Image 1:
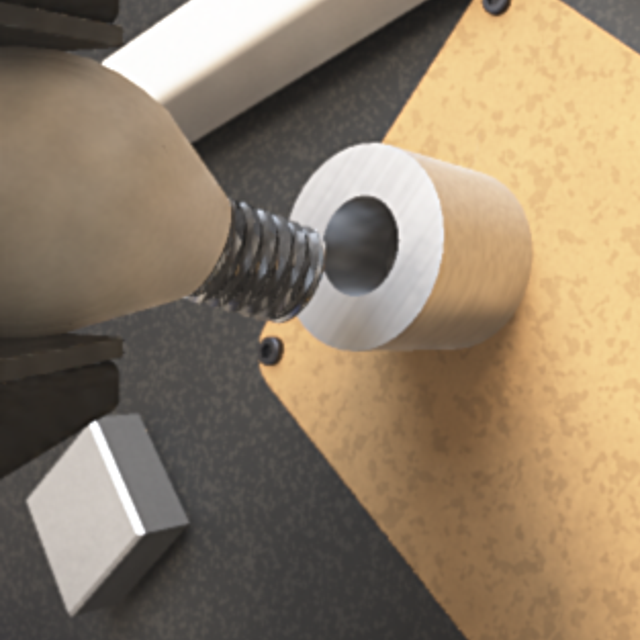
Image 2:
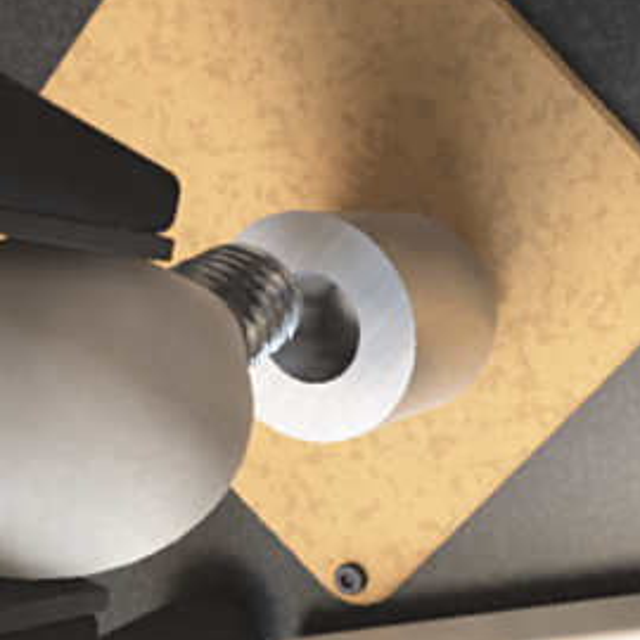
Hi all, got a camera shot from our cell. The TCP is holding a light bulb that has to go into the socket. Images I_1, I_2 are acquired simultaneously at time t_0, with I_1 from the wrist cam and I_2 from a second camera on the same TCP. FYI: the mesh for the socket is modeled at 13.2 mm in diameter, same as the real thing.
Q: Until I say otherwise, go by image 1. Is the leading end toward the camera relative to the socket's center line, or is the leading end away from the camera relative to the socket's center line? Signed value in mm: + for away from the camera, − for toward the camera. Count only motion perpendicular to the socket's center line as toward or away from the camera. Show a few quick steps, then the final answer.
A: Image 1: leading end at (295,276), socket at (359,245)
Image 2: leading end at (249,295), socket at (308,328)
Let g be the gap along the axis, d the offset away from image 1's camera, and s the offset downward in image 1
s ≈ 4.6 mm
In image 1 it looks 6.4 mm out along the axis: 0.7 g + 0.71 d - 0.02 s = 6.4
In image 2 it looks 4.8 mm out along the axis: 0.6 g - 0.73 d - 0.33 s = 4.8
Solving: g = 9.8 mm, d = -0.6 mm
=> -0.6
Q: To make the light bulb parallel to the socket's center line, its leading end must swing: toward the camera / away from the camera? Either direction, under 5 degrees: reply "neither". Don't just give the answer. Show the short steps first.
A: If it were straight, the light bulb would be seen about 48° from end-on
It's seen about 60° from end-on
Its rear end leans 60 - 48 = 12° away from the camera, so its leading end points toward the camera
=> away
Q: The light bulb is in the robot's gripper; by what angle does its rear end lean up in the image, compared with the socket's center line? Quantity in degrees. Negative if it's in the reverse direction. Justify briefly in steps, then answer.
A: Leading end at (295,276)
20 mm back along its center line: (117,219)
If it were straight, that would be at (126,262)
The difference has a component of 41.8 px up in the image
At about 10.39 px/mm, that's 41.8 / 10.39 = 4.0 mm
Its rear end leans asin(4.0 / 20) = 12° that way, so its leading end points down in the image
=> 12
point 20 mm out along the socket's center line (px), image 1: (222,226)
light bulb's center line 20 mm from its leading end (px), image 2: (124,369)
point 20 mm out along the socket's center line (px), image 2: (173,351)
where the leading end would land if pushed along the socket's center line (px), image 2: (309,289)
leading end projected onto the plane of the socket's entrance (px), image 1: (357,281)
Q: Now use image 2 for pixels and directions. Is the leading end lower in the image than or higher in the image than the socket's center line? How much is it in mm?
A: 4.5 mm higher
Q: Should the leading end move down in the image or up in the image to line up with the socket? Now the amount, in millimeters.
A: 4.5 mm down
